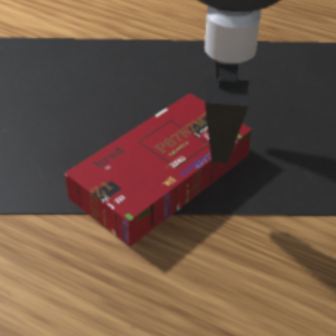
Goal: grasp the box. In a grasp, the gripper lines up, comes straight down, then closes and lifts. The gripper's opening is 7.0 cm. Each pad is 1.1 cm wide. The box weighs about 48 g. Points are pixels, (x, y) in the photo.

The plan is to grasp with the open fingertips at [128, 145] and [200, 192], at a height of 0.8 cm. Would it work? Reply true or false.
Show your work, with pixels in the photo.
Way in: clear.
The fingers overlap it by 1.7 cm from their tips.
Width at the pads: 6.0 cm
Once gripped, the pads press on it head-on.
Weight: about 48 g
Center of mass: [162, 163], 0.0 cm horizontally from the middle of where it's gripped
The pads can hold that.
Answer: true
